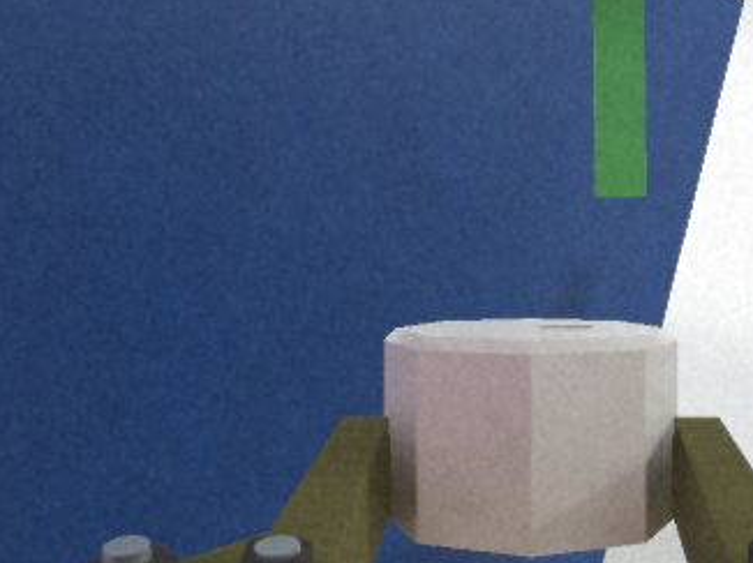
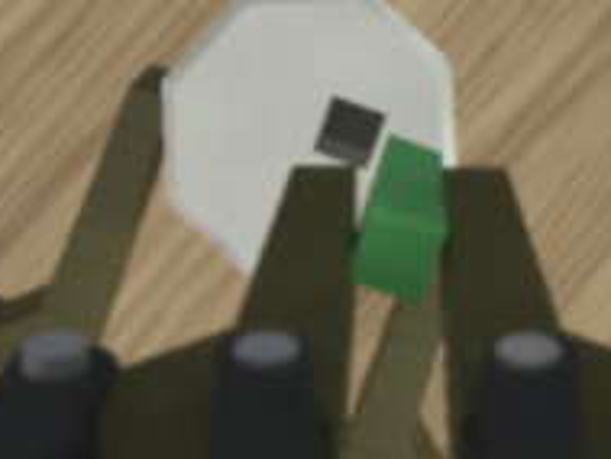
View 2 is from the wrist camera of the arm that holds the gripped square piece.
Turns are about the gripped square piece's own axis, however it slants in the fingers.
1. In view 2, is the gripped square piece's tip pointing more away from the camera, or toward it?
Away
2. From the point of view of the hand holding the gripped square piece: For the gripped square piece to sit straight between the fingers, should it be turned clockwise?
No
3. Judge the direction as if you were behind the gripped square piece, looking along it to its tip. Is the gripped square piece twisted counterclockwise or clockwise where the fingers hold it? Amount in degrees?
Clockwise, 19.4°
